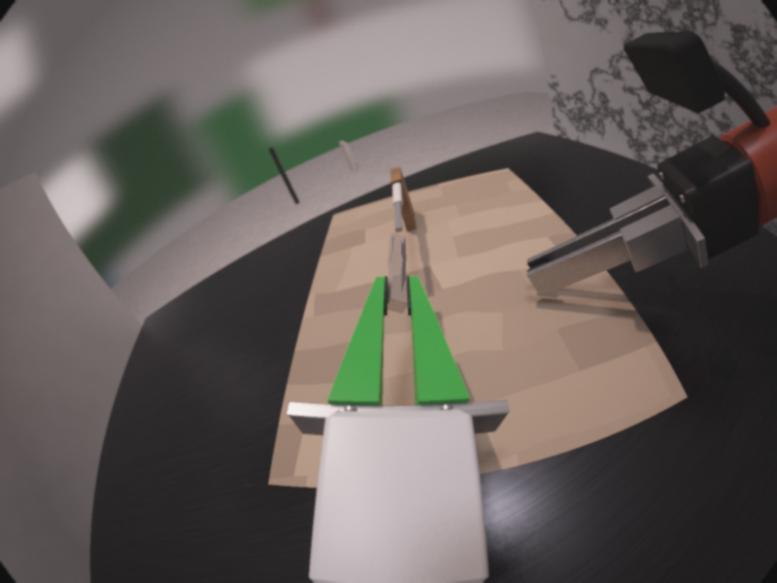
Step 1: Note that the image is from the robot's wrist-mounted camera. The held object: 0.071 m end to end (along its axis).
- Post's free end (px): x=398, y=229
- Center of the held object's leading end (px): x=397, y=238
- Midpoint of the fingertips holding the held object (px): x=397, y=279
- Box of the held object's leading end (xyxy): [388, 232, 405, 245]
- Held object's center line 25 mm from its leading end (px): x=397, y=258
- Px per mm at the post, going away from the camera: 1.1
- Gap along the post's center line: 20 mm
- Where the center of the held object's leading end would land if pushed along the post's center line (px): x=396, y=226
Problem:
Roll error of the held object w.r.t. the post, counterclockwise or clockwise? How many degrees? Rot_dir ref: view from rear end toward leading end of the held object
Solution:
35.9° clockwise
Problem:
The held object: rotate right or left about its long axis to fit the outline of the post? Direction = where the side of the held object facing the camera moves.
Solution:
Left
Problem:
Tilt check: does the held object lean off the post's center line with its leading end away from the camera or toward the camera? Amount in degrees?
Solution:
0.2° toward
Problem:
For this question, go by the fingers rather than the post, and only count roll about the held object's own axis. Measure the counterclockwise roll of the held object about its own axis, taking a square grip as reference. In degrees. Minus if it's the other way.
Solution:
-20.3
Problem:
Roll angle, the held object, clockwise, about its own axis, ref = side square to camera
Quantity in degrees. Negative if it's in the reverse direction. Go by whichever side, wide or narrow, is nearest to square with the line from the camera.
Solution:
19.4
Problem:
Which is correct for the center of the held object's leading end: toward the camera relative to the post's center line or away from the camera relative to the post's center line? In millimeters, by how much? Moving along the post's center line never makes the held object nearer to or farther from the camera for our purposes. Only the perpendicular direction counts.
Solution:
4 mm toward
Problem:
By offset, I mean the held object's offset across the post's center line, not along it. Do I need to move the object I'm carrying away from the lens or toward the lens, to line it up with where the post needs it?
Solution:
I need to move it away from the lens.
